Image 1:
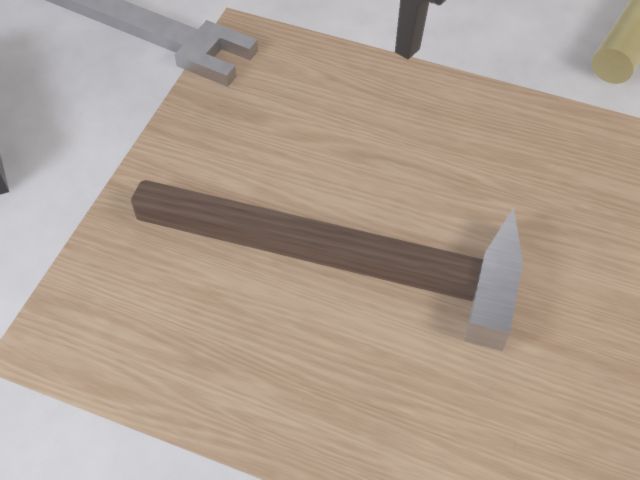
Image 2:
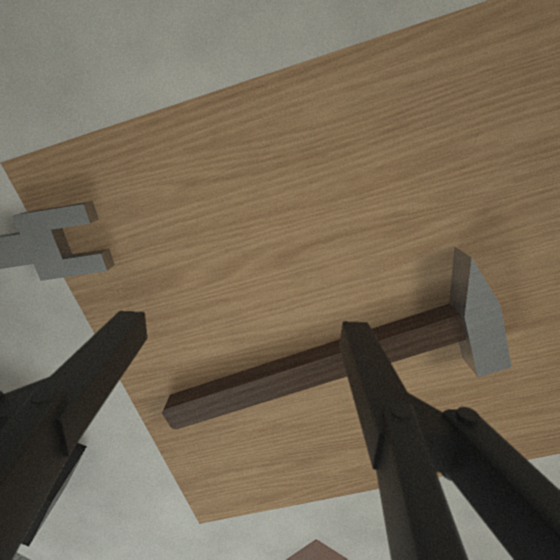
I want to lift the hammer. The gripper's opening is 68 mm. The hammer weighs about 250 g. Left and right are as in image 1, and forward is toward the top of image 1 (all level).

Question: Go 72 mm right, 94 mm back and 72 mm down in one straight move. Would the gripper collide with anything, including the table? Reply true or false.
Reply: false
